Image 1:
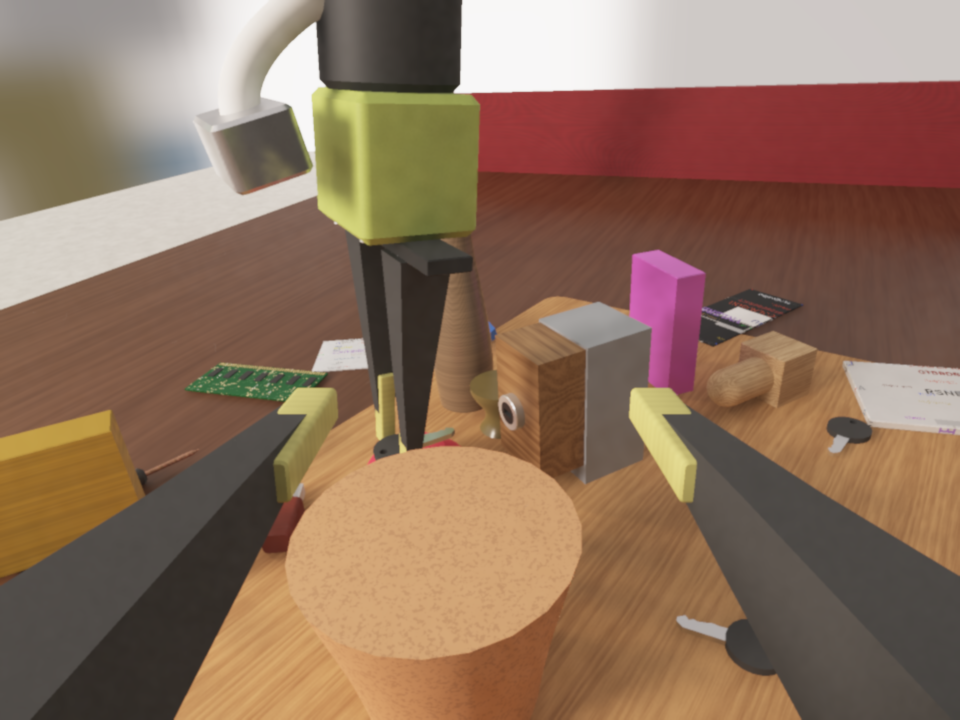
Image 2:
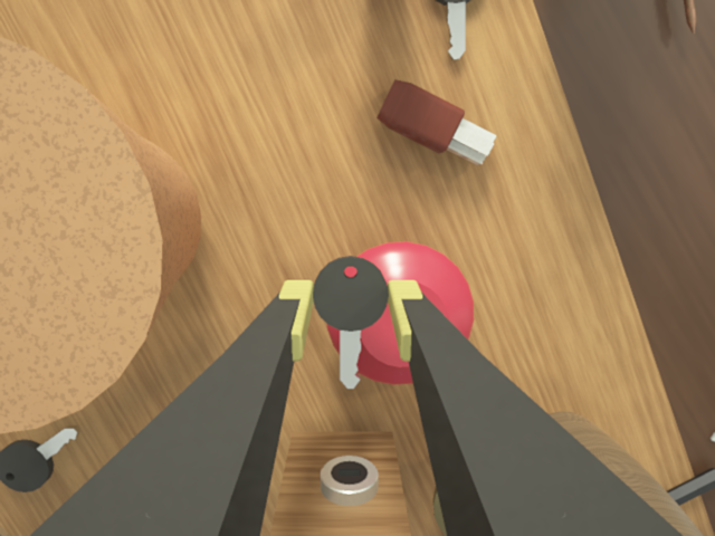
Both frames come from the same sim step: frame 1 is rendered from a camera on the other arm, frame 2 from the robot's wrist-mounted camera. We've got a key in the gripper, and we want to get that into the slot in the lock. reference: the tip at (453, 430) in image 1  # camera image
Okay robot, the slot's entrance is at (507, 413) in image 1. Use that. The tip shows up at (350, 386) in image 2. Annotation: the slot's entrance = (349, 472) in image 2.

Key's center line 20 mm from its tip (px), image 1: (418, 442)
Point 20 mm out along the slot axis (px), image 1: (474, 424)
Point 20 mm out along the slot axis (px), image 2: (349, 418)
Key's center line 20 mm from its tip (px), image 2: (350, 328)
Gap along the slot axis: 32 mm
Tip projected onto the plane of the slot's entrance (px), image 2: (350, 473)
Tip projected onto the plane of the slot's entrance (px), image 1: (507, 412)
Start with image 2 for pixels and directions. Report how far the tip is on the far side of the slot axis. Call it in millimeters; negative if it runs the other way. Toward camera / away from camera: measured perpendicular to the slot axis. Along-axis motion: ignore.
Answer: -1
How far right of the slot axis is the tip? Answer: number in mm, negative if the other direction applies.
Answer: 0
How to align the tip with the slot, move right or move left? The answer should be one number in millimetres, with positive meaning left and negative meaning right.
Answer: 0
